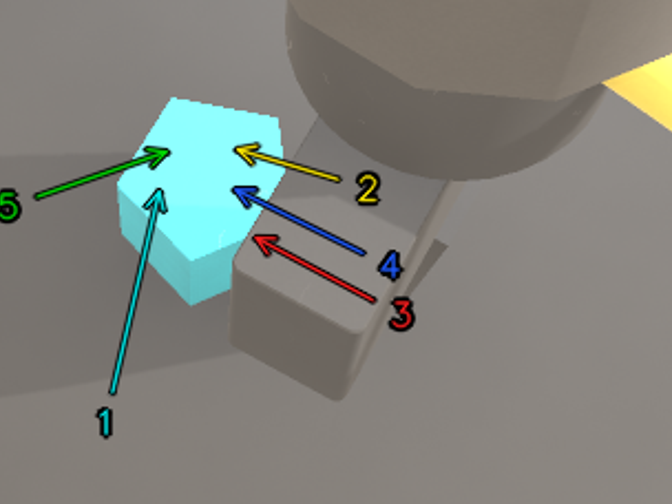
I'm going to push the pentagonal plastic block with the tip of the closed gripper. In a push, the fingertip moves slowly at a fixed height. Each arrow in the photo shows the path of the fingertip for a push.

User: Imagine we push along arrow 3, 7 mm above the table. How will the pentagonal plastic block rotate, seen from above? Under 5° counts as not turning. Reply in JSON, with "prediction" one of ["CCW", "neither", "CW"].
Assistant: {"prediction": "neither"}
